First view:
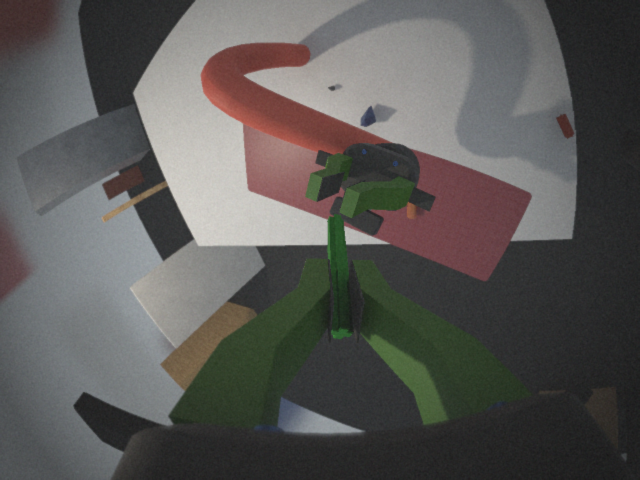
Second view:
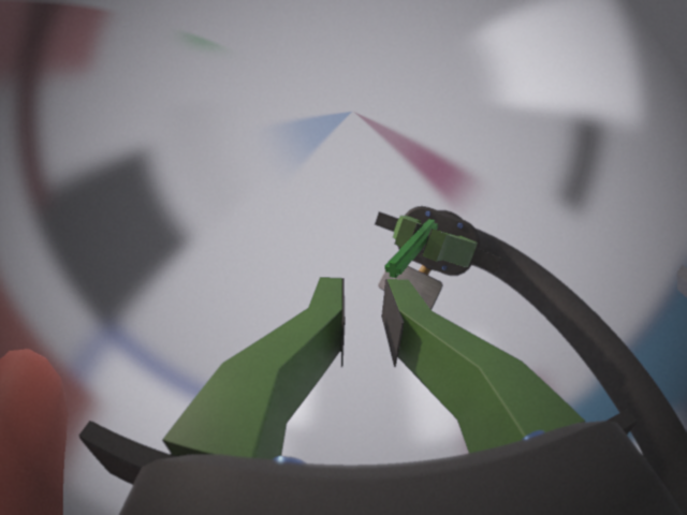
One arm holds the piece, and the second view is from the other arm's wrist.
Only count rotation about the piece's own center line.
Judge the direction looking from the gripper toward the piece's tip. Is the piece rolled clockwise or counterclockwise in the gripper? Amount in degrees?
14° clockwise
